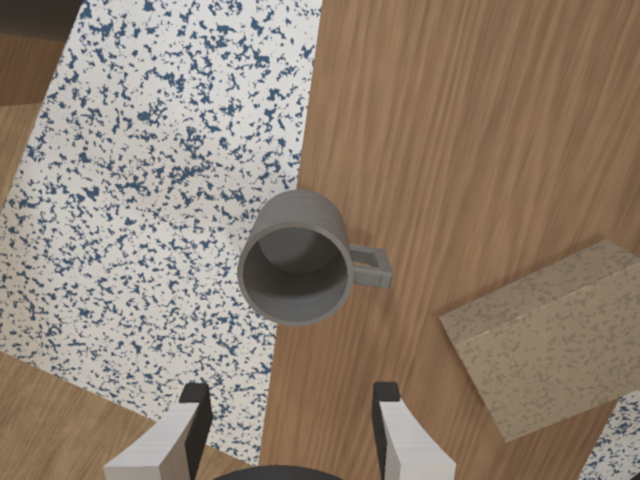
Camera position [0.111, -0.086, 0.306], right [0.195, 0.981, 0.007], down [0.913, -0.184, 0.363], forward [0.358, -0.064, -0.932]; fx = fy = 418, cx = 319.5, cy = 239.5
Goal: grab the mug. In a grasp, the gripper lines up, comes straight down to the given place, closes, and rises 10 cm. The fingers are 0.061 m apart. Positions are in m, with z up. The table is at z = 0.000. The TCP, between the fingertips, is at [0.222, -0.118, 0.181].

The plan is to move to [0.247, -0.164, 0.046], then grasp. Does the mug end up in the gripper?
No.
